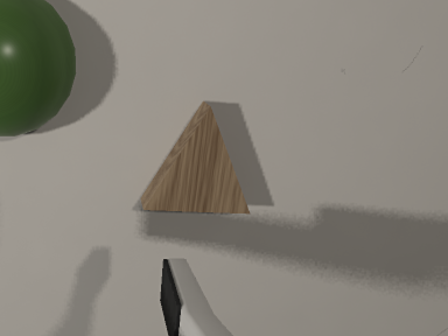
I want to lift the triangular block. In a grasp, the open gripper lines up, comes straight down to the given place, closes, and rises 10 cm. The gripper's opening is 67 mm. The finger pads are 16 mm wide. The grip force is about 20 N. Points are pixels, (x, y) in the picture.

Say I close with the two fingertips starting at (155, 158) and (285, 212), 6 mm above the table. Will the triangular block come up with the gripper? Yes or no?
Yes
